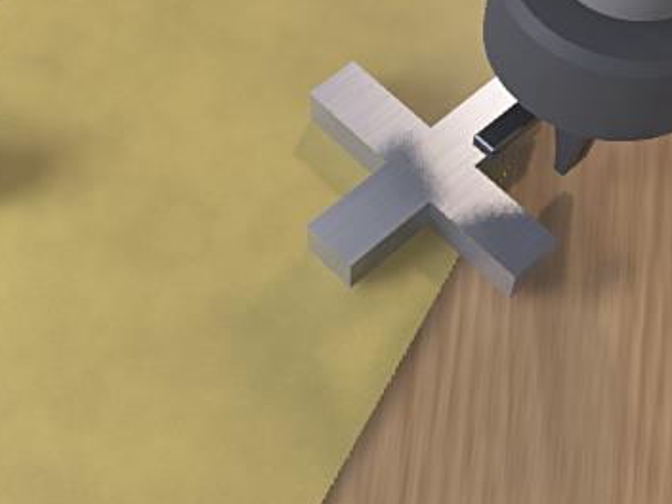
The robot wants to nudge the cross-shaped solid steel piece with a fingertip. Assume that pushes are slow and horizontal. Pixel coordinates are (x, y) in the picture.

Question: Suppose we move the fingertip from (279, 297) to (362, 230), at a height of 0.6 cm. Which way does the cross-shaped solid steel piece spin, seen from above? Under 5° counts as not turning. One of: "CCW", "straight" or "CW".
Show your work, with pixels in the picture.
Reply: In the picture, it goes mostly right.
The center of mass is at (428, 176). Projected to the push's height, it's at (428, 181).
The push's line passes through the center of mass.
Pushing right, through the center of mass, slides it with almost no turn.
Answer: straight
